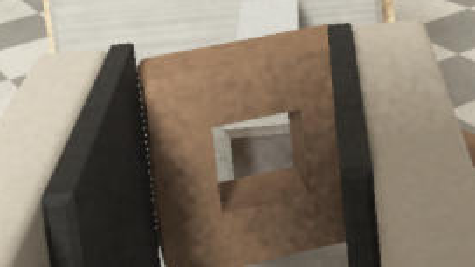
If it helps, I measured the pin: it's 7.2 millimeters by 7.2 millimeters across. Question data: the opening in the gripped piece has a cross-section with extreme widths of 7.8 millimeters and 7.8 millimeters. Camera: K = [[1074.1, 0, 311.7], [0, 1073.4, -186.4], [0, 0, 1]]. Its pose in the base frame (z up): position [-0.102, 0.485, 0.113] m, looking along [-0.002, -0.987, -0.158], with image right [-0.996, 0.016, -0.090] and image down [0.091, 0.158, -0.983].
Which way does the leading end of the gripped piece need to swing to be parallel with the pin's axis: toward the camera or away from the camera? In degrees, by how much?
toward, 3.1°
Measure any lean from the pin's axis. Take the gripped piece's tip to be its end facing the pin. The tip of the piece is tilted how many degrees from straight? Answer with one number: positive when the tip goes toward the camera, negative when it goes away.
-3.1°
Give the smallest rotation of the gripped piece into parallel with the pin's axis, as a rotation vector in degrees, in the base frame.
[-1, 0, -15]
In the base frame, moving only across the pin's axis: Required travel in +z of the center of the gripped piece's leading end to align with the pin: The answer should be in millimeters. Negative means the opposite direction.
-5.2
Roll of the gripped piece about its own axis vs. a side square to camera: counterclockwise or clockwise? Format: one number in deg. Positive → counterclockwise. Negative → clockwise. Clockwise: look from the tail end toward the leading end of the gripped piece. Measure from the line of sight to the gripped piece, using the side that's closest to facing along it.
-20.1
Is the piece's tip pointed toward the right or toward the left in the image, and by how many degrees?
Toward the left, 14.6°
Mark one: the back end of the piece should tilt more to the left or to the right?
left
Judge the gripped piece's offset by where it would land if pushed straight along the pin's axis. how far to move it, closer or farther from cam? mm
farther, 5.0 mm
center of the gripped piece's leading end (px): (247, 135)
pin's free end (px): (263, 164)
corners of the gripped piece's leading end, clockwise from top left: (135, 58), (334, 21), (351, 206), (159, 250)
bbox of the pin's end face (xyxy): [229, 132, 297, 196]
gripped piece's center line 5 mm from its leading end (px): (260, 158)
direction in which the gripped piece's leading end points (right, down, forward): [-0.27, -0.12, 0.95]
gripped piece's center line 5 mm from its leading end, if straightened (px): (245, 161)
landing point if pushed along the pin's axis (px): (249, 114)
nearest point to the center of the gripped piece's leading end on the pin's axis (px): (262, 187)
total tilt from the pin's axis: 15.0°
